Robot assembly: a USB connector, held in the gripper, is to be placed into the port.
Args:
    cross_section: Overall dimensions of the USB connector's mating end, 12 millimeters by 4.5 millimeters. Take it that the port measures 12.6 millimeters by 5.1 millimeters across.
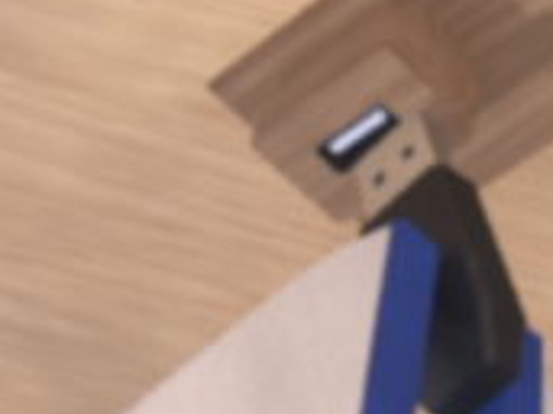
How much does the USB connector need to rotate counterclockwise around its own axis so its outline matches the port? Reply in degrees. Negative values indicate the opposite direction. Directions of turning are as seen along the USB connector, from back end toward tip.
-1.8
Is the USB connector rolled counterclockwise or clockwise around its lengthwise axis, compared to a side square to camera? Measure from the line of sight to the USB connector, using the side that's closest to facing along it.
Counterclockwise
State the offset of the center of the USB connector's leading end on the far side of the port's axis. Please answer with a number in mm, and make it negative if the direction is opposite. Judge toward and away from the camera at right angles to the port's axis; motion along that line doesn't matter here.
-4
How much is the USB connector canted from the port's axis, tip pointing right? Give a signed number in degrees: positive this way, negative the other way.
-22.0
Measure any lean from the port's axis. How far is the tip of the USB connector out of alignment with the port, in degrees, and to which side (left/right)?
22.0 degrees, left
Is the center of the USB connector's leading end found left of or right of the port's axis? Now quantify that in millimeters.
5 mm right
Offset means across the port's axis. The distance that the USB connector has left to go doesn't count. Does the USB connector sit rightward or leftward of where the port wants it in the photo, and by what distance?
Rightward, 5 mm
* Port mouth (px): (360, 140)
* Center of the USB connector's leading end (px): (396, 143)
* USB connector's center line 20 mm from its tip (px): (431, 255)
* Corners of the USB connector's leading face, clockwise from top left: (353, 165), (416, 107), (439, 122), (377, 179)
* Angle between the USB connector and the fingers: 20.7°
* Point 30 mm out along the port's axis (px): (309, 300)
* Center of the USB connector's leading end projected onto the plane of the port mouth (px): (401, 125)
